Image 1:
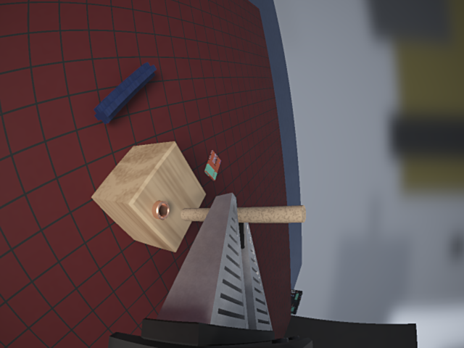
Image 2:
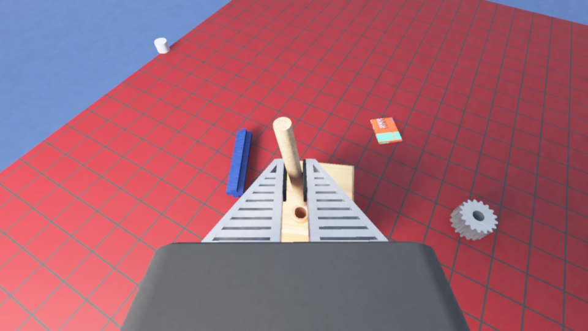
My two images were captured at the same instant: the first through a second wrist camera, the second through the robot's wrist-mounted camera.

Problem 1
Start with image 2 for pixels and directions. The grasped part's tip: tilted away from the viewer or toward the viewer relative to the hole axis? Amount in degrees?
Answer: Toward, 1 degree
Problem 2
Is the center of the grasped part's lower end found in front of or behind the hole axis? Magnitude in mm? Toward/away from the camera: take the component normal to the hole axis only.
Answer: Behind, 0.1 mm
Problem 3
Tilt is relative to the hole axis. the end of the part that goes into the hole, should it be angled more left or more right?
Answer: left
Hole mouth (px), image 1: (163, 210)
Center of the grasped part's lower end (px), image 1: (185, 214)
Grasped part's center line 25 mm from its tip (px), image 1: (218, 214)
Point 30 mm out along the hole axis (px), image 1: (201, 215)
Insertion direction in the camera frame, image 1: [-0.89, -0.01, 0.46]
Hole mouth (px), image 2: (300, 212)
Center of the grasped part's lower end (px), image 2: (302, 201)
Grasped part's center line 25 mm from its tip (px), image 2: (297, 180)
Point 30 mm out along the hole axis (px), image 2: (301, 191)
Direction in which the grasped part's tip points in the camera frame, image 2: [0.14, 0.56, 0.82]
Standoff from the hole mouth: 17.4 mm
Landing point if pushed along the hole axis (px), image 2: (302, 212)
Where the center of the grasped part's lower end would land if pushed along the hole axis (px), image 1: (164, 211)
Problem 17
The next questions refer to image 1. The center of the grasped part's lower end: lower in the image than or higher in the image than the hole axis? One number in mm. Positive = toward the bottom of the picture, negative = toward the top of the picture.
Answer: 0.4
